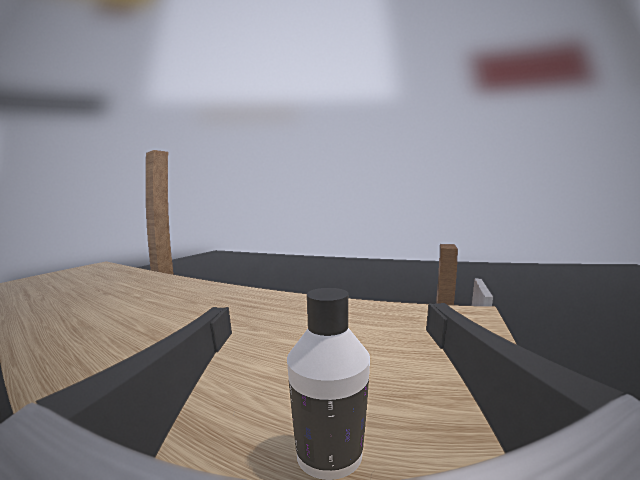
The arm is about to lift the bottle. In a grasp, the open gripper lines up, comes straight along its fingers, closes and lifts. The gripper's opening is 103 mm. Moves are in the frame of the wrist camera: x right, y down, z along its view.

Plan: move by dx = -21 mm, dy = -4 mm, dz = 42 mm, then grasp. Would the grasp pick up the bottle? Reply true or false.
false

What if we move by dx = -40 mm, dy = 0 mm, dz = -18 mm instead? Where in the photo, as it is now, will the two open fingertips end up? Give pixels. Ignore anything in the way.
(149, 322) and (357, 332)

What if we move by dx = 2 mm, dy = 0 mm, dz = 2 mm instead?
(235, 319) and (430, 315)

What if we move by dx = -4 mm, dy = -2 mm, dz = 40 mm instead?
(243, 300) and (399, 298)

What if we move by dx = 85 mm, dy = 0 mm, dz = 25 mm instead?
(383, 309) and (518, 296)
